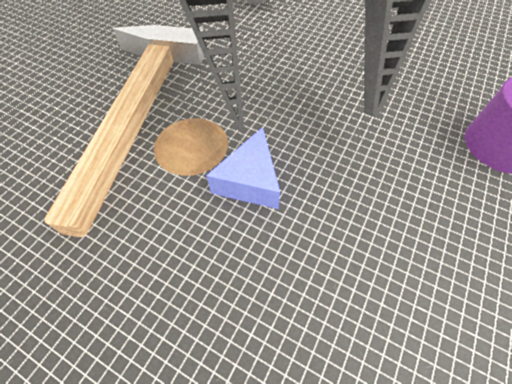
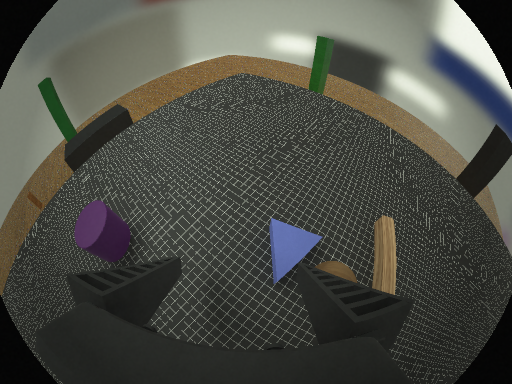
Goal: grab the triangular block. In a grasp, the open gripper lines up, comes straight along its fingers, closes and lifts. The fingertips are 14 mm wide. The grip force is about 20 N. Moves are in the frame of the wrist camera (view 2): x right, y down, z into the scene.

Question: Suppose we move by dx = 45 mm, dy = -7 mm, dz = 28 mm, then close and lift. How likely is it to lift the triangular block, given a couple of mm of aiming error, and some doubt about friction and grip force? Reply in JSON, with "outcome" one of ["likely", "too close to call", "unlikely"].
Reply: {"outcome": "likely"}
